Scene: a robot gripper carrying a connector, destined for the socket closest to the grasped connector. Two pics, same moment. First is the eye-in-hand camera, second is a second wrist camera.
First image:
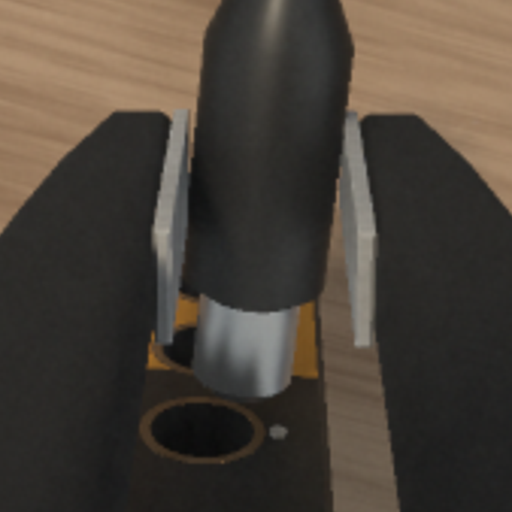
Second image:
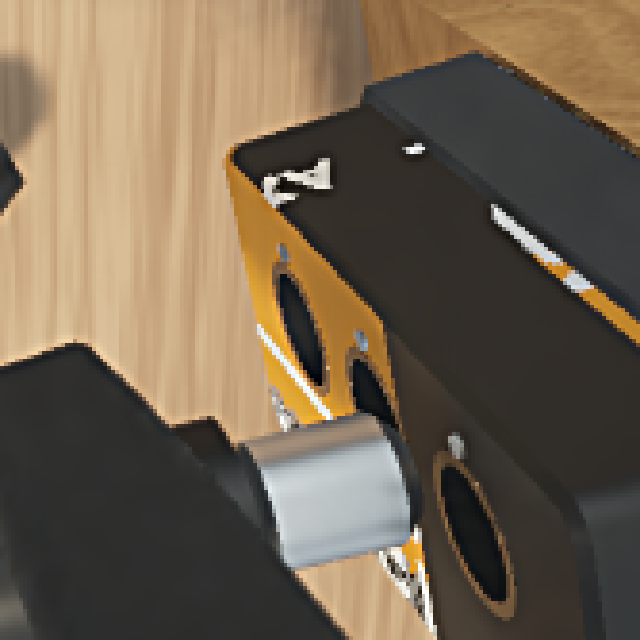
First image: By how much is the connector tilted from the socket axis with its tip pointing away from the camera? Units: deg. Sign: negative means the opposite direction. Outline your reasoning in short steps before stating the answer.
If it were straight, the connector would be seen about 61° from end-on
It's seen about 61° from end-on
Its rear end leans 61 - 61 = 0°
So: 0
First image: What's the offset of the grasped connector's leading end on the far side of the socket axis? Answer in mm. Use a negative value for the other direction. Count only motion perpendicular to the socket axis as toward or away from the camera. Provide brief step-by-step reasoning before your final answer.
The first image: tip at (240, 385), socket at (202, 429)
The second image: tip at (402, 473), socket at (473, 533)
Let g be the gap along the axis, d the offset away from the first image's camera, and s the offset to the right in the first image
s ≈ 4.2 mm
In the first image it looks 5.2 mm out along the axis: 0.86 g + 0.51 d - 0.01 s = 5.2
In the second image it looks -6.3 mm across the axis (down is positive): -0.61 d - 0.79 s = -6.3
Solving: g = 3.2 mm, d = 4.9 mm
So: +4.9
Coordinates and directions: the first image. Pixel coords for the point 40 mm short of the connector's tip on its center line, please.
(277, 61)
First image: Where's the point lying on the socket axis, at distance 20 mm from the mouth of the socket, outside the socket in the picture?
(209, 269)
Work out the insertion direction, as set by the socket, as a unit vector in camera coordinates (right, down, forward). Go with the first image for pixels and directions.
[-0.04, 0.97, 0.24]
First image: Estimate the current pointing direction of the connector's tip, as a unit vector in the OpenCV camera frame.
[-0.10, 0.97, 0.23]
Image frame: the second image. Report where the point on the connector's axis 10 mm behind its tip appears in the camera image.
(283, 501)
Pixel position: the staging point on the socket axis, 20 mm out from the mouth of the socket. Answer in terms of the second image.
(233, 600)
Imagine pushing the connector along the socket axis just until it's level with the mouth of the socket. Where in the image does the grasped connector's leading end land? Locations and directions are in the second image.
(441, 462)
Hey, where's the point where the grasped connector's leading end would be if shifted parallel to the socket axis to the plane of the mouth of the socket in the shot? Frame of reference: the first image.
(239, 409)
